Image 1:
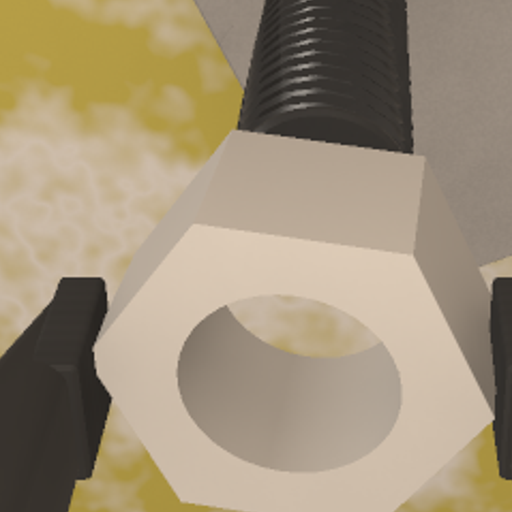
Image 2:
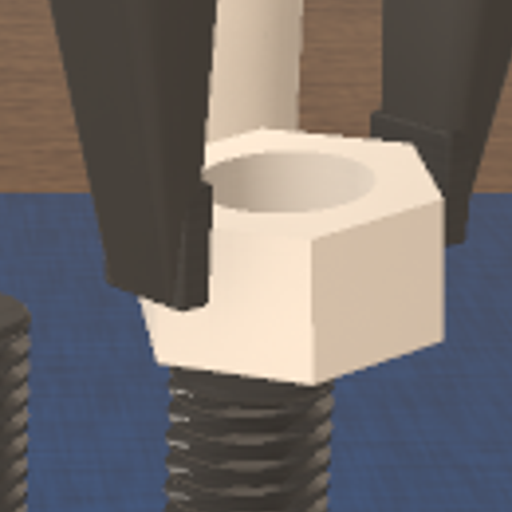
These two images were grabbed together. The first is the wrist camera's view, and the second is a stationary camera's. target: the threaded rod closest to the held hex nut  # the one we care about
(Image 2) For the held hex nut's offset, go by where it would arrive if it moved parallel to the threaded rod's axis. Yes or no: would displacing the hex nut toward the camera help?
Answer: No

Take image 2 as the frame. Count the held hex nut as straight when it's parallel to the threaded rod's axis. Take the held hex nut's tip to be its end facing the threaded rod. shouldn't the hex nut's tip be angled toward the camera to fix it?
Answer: yes

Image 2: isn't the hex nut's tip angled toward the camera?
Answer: no

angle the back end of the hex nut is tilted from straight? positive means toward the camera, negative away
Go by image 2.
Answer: +3°

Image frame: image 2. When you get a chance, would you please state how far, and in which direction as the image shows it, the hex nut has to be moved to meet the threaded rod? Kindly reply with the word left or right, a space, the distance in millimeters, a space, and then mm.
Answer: left 4.7 mm

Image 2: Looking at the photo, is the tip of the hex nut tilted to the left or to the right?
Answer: To the right.

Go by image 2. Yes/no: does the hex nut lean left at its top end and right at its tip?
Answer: yes

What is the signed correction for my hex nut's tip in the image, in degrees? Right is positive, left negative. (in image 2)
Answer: -4°
